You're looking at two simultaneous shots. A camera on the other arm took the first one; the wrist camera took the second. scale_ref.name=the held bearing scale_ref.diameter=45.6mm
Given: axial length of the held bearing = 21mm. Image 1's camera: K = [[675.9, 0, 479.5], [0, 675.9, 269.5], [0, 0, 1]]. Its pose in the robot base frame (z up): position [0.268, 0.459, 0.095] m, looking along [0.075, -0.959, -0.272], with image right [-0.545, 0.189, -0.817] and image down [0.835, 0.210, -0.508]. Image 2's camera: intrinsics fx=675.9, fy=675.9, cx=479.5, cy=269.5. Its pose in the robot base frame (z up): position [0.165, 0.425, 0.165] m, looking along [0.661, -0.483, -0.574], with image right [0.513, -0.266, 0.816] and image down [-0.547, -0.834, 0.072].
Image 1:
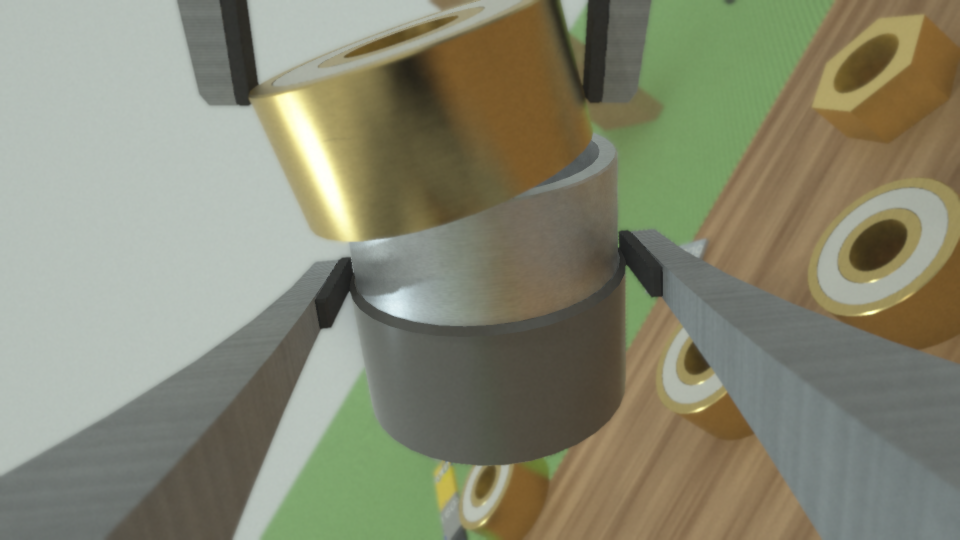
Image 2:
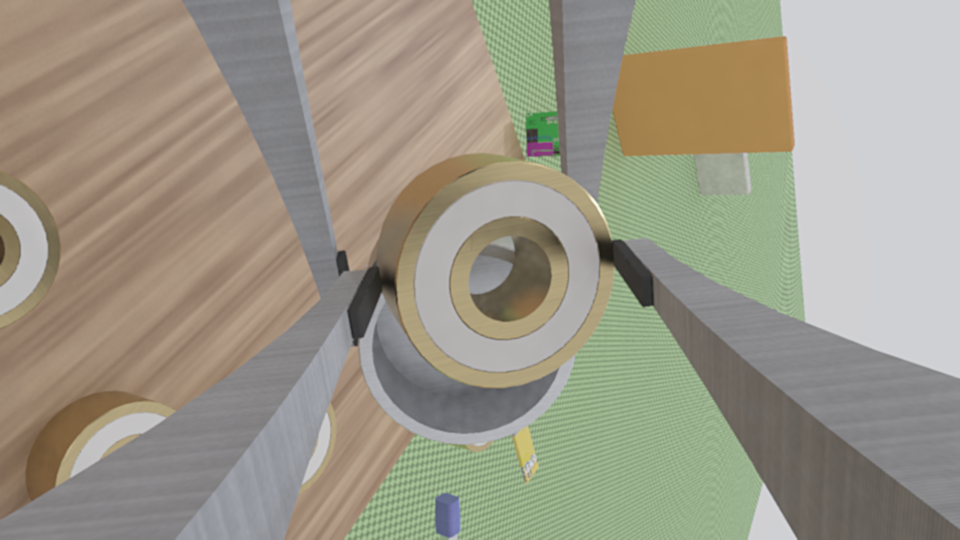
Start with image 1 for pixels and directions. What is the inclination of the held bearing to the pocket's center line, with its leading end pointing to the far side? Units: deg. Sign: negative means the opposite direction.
0

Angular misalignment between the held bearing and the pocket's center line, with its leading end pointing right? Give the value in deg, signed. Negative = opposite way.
13

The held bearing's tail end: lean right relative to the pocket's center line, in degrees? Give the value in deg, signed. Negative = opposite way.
-13

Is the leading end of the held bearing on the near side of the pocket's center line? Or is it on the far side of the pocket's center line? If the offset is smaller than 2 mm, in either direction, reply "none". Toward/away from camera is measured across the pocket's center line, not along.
Near side

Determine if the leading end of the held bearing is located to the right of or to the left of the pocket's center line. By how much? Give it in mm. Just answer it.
Left, 4.9 mm

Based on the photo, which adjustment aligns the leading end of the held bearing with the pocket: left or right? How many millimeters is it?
Right, 4.9 mm
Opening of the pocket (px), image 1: (476, 157)
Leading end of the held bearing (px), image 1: (448, 169)
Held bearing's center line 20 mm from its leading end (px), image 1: (402, 40)
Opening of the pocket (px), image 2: (469, 347)
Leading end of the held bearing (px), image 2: (478, 256)
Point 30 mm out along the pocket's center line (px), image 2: (481, 407)
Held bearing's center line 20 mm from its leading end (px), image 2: (509, 278)
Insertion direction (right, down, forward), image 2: [-0.10, -0.28, 0.96]
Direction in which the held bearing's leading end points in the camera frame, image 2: [-0.31, -0.24, 0.92]
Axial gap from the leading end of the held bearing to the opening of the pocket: 5.1 mm
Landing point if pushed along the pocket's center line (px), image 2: (476, 250)
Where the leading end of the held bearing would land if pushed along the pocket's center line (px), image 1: (451, 200)

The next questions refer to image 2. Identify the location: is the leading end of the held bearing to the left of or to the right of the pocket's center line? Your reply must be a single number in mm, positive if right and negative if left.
7.5

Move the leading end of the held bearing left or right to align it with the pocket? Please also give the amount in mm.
Left, 7.5 mm
